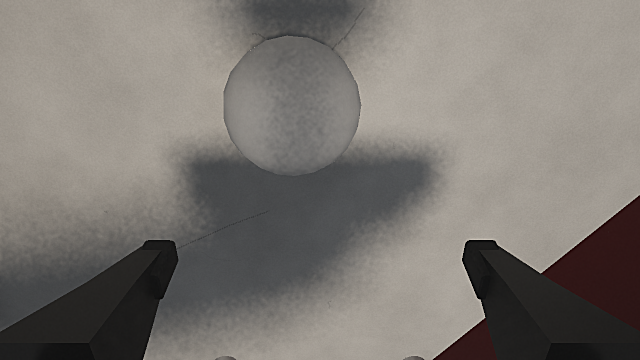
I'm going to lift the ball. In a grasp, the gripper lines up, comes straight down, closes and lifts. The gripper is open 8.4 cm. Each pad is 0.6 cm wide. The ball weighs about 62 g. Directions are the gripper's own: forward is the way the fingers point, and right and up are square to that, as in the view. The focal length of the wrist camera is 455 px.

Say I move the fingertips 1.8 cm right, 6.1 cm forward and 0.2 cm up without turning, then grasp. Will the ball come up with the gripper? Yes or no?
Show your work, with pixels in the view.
Open fingertips: [261, 151] and [467, 151]
Their height above the table: 4.6 cm
Way in: a finger hits the ball at [257, 152].
Answer: No
